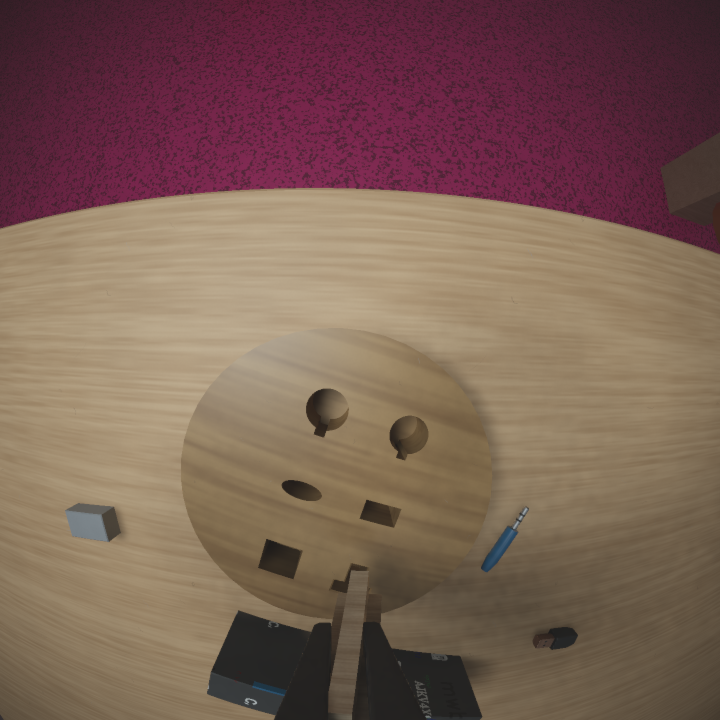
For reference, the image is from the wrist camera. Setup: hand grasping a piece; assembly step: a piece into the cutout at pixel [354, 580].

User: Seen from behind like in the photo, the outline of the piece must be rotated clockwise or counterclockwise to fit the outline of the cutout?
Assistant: clockwise
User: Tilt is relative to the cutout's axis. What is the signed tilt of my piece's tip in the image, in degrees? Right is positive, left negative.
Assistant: 6°
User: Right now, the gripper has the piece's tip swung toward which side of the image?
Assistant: Right
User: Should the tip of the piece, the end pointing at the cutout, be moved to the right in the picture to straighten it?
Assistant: No
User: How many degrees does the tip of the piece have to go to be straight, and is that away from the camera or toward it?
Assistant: 5°, away from the camera
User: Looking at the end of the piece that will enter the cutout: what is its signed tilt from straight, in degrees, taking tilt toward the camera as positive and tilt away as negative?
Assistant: 5°
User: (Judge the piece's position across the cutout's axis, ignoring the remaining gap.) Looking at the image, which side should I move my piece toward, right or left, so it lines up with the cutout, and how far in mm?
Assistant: Left, 2.3 mm
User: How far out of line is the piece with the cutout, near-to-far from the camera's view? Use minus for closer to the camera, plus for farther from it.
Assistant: -18.2 mm
